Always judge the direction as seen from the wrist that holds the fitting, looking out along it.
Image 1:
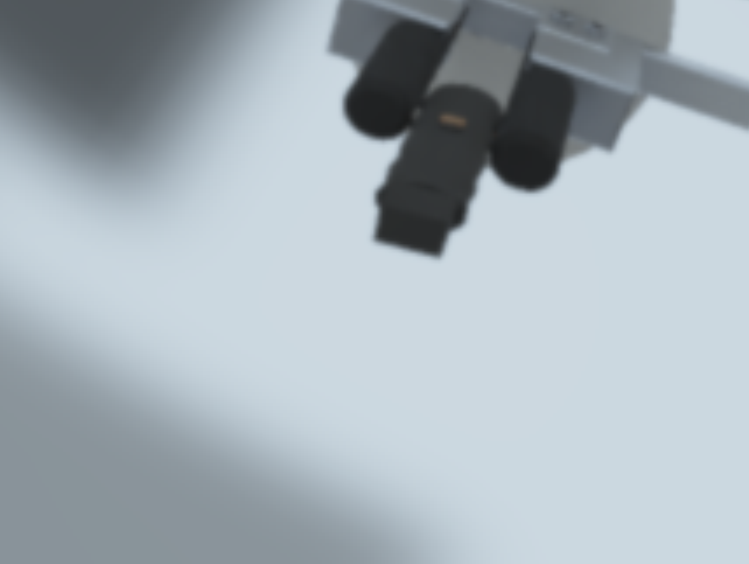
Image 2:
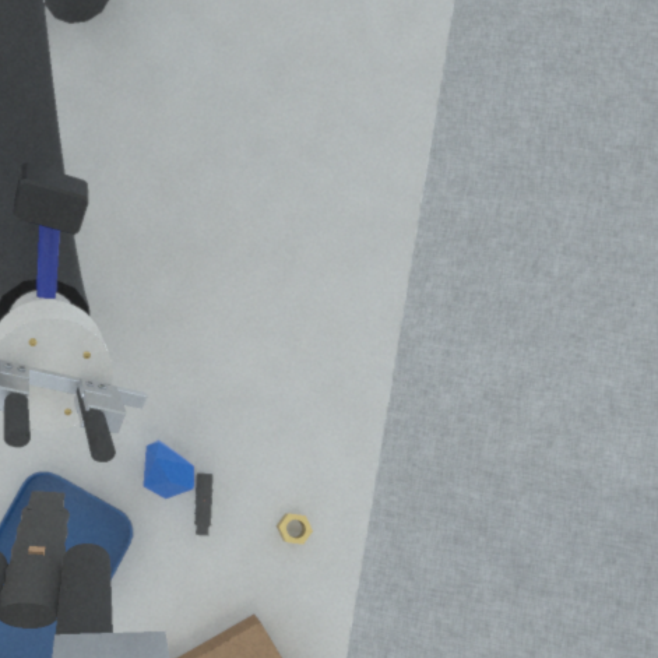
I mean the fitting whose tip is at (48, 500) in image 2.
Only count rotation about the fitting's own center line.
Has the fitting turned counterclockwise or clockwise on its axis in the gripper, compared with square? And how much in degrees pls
clockwise, 5.7 degrees
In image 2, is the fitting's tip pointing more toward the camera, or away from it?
away
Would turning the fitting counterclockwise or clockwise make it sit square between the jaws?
counterclockwise
